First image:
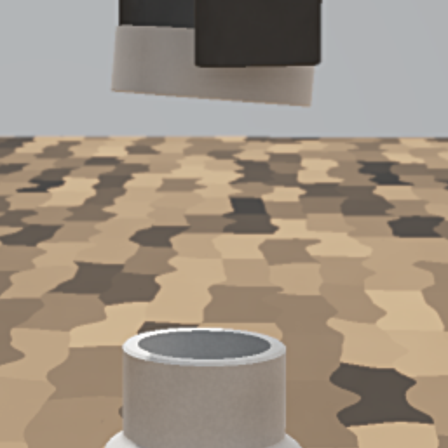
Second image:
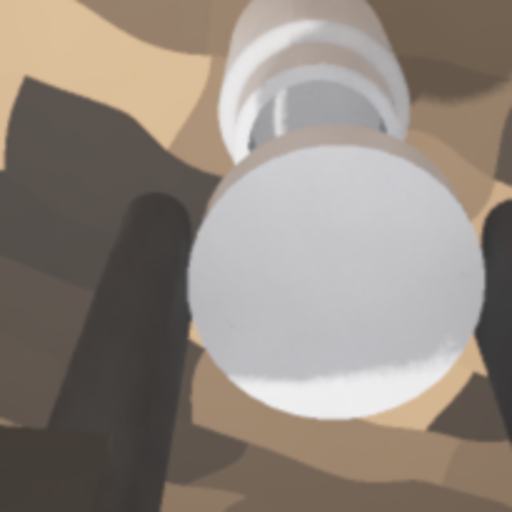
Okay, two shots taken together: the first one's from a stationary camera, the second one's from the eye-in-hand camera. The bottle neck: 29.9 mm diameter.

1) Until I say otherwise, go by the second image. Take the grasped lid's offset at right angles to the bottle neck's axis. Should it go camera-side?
No.

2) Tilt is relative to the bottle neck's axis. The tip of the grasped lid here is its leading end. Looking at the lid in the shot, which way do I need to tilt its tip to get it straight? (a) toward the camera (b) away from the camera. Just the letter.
a
